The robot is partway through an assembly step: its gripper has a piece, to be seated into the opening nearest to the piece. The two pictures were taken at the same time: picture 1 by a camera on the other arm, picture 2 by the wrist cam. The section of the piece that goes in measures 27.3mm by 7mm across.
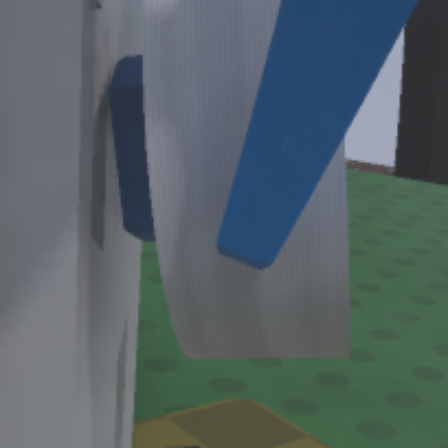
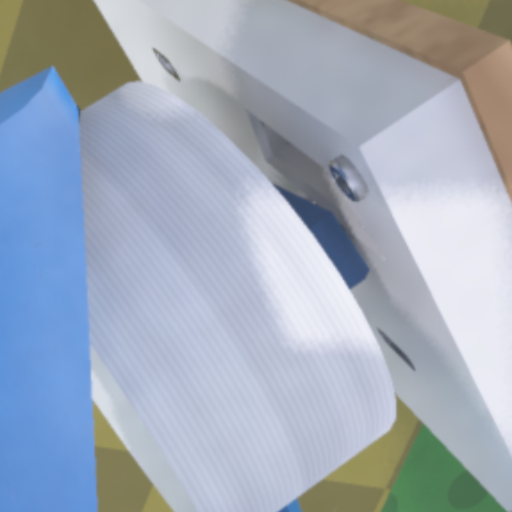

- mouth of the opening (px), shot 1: (99, 145)
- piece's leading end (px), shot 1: (121, 156)
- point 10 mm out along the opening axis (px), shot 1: (174, 149)
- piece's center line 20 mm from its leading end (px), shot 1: (264, 149)
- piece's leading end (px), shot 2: (298, 214)
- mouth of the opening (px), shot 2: (301, 171)
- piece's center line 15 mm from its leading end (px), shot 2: (194, 283)
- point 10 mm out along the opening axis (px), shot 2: (227, 221)
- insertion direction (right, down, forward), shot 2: [0.83, -0.56, 0.03]
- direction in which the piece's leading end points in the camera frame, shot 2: [0.82, -0.54, 0.18]
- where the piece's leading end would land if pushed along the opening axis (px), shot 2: (313, 204)
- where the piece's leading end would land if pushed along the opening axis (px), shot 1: (107, 155)
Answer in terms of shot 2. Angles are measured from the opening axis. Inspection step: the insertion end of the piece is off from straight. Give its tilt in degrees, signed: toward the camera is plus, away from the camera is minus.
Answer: -9°
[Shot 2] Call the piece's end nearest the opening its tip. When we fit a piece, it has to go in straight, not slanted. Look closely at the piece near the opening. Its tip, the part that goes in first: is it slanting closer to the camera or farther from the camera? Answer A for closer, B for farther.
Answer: B
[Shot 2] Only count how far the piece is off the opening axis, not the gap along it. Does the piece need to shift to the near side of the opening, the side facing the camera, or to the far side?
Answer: near
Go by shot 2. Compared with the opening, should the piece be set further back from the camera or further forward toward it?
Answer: Further forward
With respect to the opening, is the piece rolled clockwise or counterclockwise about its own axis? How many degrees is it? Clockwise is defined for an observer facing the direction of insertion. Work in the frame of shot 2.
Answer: 3° counterclockwise
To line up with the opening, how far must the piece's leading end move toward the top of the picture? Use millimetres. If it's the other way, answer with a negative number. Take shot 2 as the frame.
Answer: 4
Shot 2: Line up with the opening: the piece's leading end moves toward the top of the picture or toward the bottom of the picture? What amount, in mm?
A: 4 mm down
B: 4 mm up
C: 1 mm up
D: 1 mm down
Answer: B
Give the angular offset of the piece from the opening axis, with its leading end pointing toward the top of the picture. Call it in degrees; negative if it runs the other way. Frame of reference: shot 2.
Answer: 0
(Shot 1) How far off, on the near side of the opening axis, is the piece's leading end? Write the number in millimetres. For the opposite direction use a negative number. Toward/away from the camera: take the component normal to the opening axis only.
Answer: -6
